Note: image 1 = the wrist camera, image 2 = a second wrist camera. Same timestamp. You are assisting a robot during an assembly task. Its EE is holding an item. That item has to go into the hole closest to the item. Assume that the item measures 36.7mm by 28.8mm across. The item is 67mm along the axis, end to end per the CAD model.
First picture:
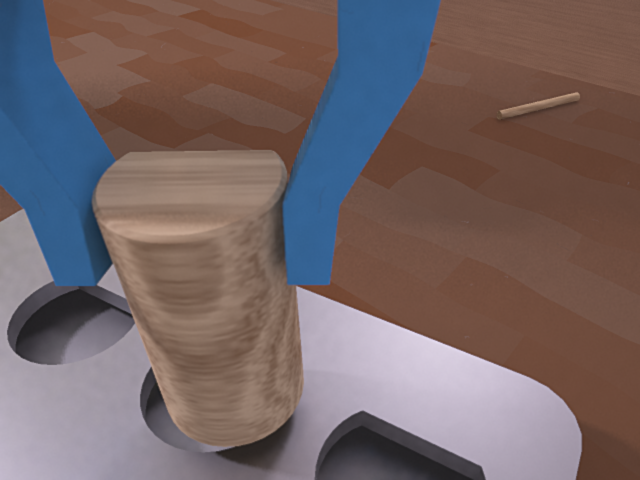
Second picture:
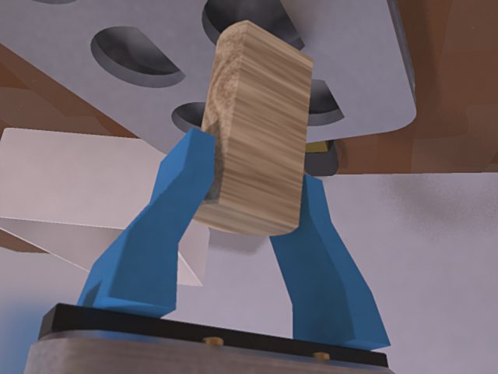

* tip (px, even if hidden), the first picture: [236, 384]
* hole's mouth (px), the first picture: [215, 384]
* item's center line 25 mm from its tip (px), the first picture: [222, 322]
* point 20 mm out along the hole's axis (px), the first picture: [204, 336]
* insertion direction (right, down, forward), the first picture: [0.01, 0.78, 0.62]
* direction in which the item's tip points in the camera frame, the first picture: [0.03, 0.77, 0.64]
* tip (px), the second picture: [265, 52]
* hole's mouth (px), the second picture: [257, 26]
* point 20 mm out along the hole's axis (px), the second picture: [252, 72]
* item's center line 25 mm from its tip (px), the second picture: [257, 109]
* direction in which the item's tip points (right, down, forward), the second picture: [0.13, -0.93, 0.35]
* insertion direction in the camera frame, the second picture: [0.10, -0.93, 0.36]
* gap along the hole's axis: 0.53 cm
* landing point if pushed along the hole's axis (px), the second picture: [266, 40]
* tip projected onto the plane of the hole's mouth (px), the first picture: [238, 396]

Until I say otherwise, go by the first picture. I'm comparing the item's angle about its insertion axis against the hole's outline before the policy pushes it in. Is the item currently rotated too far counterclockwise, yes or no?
Yes.

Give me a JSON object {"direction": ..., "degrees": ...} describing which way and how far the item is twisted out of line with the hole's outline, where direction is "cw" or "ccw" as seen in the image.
{"direction": "ccw", "degrees": 28}

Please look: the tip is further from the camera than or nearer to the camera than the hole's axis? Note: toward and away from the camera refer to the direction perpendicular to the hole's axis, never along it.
nearer

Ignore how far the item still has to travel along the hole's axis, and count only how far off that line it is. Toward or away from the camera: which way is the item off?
Toward the camera

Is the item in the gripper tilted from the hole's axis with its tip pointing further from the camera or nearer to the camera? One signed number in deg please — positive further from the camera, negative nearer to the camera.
+1

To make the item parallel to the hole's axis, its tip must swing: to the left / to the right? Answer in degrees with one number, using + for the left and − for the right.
+2

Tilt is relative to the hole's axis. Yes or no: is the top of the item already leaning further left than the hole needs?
yes

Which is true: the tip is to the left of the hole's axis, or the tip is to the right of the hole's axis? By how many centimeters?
right, 0.55 cm

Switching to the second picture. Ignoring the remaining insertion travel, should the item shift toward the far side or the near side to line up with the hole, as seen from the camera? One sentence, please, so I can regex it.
It should shift toward the near side.
